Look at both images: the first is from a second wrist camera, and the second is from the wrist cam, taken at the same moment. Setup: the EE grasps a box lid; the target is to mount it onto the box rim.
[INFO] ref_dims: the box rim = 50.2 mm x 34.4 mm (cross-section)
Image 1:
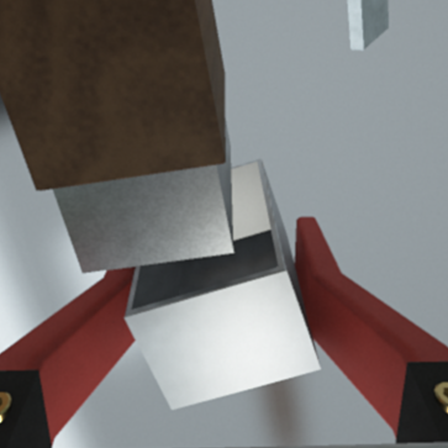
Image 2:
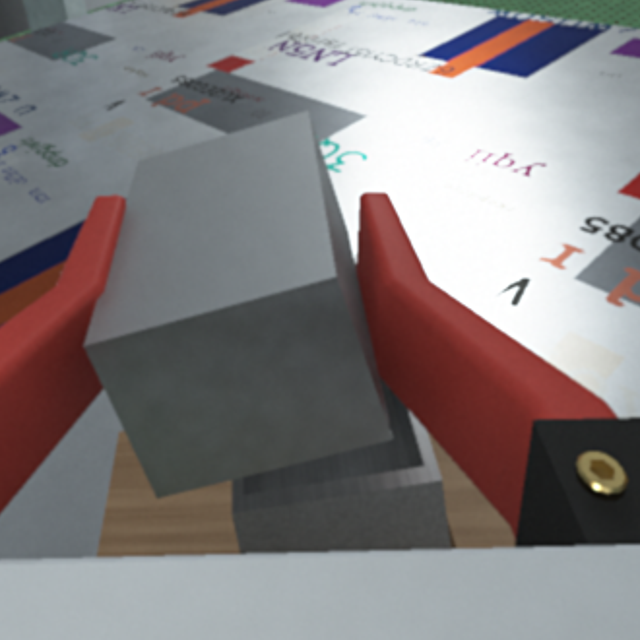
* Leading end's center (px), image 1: [205, 222]
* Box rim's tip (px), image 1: [169, 198]
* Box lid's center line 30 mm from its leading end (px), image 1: [237, 303]
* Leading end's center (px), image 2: [269, 343]
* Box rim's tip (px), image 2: [318, 380]
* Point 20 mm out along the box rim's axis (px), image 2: [303, 292]
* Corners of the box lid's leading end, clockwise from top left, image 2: [186, 277], [349, 231], [393, 440], [157, 500]
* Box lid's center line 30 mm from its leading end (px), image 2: [219, 212]
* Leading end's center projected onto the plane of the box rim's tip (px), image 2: [277, 385]
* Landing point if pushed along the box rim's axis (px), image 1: [198, 193]
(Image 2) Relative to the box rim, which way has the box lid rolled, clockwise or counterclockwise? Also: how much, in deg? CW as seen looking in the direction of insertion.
Clockwise, 2.1°
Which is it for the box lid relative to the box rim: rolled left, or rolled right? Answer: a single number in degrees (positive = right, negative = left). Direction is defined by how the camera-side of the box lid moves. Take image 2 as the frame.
-2.1
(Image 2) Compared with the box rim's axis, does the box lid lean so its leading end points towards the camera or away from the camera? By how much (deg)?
Away, 1.6°
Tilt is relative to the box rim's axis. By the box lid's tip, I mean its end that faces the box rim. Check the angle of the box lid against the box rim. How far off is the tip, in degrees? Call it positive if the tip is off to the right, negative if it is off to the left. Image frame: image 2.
+8.8°
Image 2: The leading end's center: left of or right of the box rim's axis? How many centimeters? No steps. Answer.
Left, 0.8 cm
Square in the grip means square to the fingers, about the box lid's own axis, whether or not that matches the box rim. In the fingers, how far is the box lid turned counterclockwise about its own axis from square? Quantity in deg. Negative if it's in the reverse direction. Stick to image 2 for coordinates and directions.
-1.1
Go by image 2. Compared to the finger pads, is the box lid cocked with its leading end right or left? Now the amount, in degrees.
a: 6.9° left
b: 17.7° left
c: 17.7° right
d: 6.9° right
c
